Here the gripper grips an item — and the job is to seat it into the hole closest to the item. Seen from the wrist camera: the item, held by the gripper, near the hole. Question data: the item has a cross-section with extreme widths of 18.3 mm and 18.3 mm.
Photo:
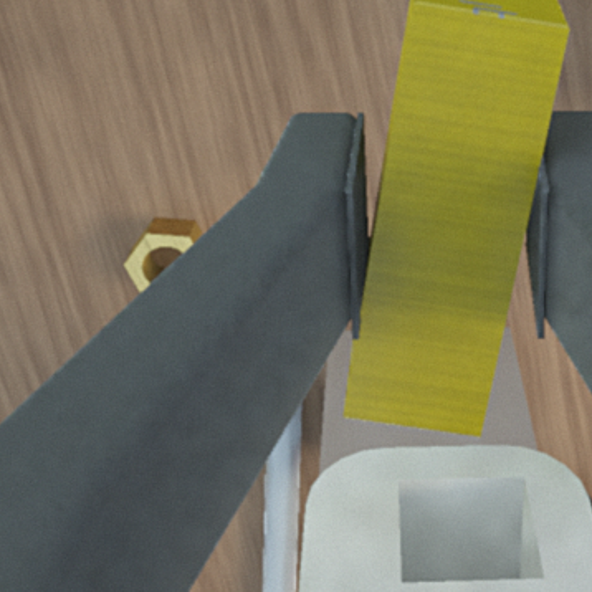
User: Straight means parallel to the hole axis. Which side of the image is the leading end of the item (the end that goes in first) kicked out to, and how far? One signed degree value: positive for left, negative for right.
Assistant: 9°
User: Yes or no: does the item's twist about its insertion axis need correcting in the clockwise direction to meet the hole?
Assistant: No
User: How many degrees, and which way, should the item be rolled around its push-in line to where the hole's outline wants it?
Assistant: 3° counterclockwise.
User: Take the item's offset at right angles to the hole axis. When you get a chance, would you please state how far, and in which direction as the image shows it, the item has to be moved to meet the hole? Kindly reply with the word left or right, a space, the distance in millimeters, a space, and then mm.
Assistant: right 8.0 mm
